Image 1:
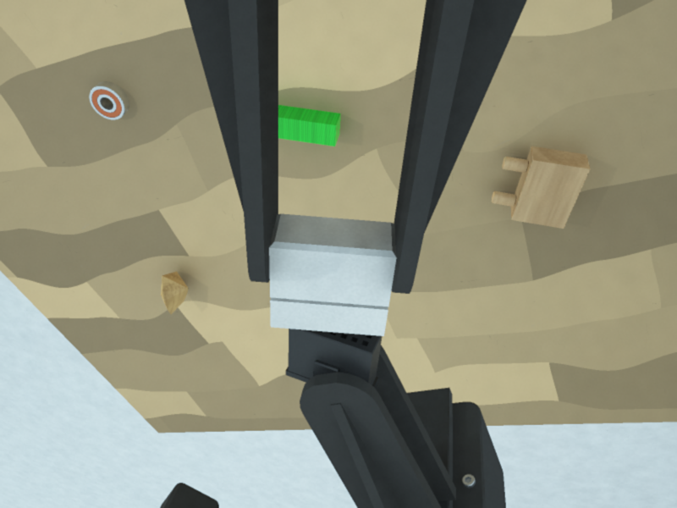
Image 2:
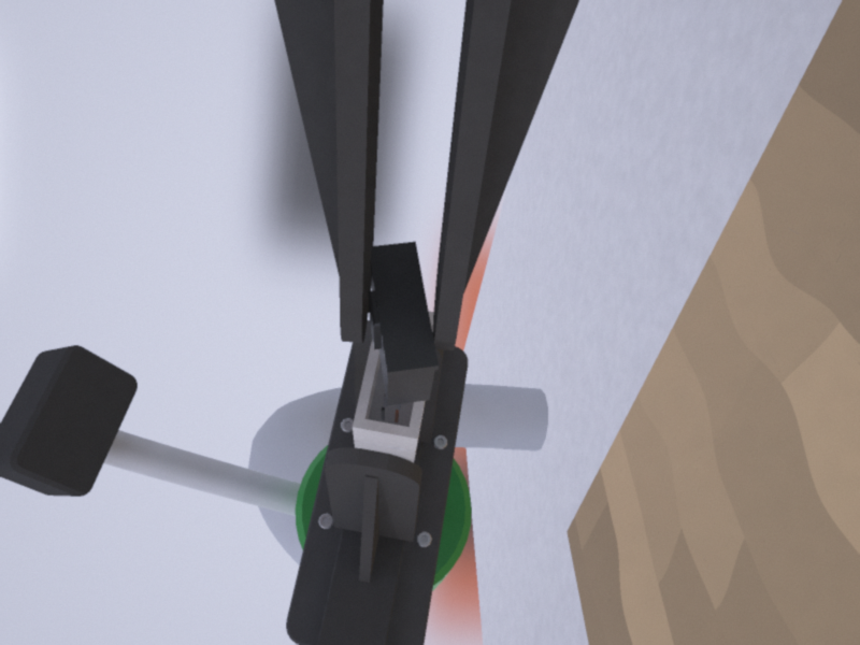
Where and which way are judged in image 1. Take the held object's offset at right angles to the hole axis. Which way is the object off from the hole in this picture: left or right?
right
